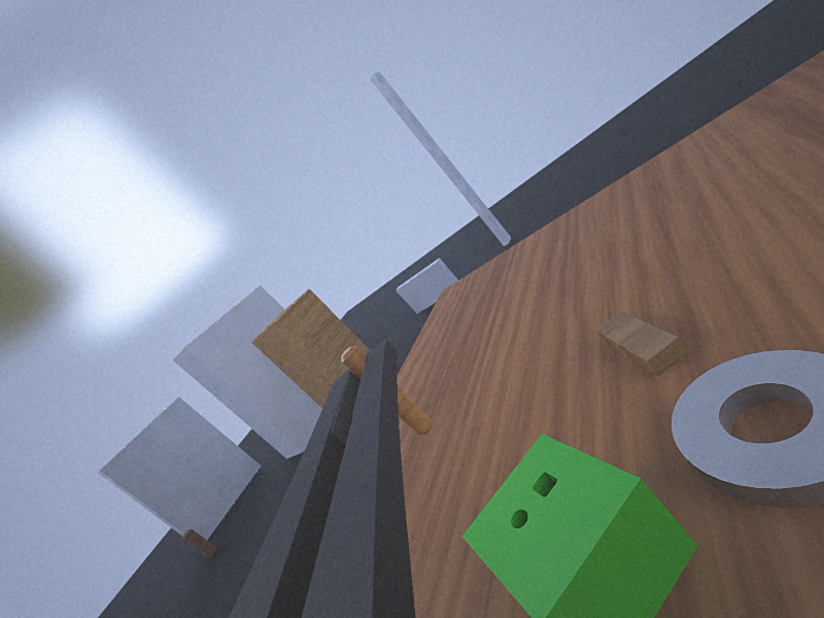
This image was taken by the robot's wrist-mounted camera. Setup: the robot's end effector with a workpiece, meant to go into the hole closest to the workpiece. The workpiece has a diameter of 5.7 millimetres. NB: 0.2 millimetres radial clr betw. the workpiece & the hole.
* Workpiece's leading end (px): [426, 429]
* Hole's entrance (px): [519, 518]
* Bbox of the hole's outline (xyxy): [510, 509, 527, 527]
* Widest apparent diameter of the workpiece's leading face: 13 px
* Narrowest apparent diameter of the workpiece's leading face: 6 px
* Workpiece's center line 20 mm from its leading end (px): [377, 381]
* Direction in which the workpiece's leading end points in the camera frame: [0.67, 0.70, 0.22]
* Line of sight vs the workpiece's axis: 64.2 deg
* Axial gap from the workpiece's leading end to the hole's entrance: 44 mm
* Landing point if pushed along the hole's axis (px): [519, 522]
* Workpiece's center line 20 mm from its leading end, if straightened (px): [378, 381]

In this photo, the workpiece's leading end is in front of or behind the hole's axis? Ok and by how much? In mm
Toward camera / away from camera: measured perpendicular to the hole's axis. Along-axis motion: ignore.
1 mm in front

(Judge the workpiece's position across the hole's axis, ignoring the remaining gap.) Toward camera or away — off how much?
1 mm toward the camera.

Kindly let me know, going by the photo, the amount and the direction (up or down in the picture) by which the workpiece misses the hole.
Down, 1 mm
